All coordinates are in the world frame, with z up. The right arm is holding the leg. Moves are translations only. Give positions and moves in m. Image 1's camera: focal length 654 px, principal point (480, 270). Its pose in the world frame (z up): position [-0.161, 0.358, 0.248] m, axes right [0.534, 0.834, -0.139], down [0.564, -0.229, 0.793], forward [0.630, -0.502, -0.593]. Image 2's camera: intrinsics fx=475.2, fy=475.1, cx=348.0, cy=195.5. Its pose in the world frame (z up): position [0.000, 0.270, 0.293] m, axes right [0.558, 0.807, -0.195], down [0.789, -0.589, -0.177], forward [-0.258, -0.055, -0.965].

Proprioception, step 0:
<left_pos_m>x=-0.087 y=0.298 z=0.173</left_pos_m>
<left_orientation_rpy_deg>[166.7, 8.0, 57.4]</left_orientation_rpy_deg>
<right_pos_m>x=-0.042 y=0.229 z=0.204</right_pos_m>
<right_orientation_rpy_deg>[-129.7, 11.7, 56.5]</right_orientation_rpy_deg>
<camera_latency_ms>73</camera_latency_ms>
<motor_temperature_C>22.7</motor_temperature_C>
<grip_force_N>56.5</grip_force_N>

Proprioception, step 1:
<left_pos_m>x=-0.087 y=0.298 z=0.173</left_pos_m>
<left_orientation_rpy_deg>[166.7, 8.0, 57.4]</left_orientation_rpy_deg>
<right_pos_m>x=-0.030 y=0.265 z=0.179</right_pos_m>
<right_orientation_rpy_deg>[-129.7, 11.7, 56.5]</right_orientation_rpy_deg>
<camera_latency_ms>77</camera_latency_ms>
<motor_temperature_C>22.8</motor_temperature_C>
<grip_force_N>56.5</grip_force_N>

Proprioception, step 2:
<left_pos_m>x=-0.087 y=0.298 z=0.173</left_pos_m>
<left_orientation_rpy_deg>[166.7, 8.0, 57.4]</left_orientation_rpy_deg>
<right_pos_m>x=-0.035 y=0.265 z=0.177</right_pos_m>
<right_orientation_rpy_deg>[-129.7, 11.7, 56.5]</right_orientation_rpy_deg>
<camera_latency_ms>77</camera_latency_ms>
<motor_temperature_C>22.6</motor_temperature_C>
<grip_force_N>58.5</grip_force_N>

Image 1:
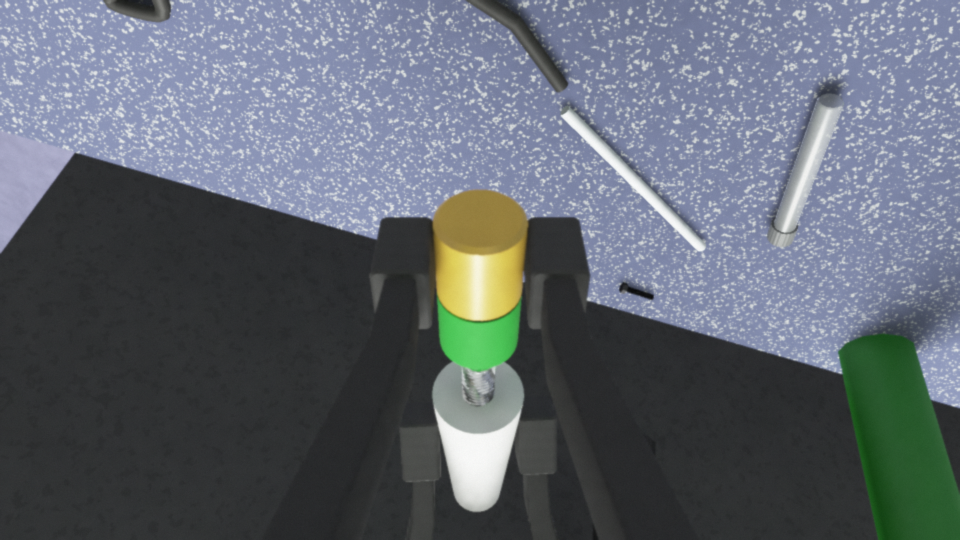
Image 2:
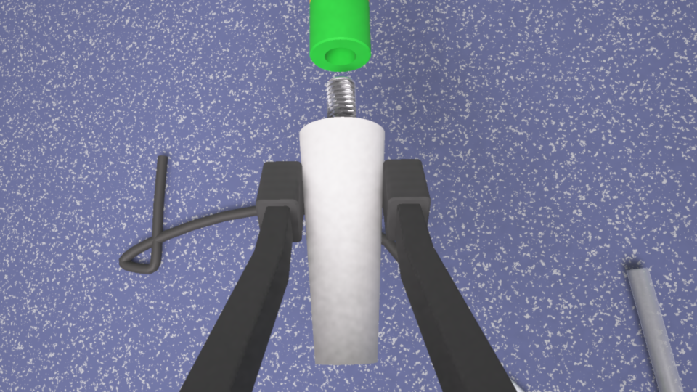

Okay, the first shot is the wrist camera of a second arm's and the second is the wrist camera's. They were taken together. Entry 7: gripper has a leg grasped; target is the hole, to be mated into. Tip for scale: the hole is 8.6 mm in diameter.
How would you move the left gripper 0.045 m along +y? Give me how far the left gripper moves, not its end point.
x=0.000 y=0.045 z=0.000

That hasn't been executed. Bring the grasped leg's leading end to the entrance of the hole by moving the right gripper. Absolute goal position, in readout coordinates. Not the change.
x=-0.042 y=0.269 z=0.176
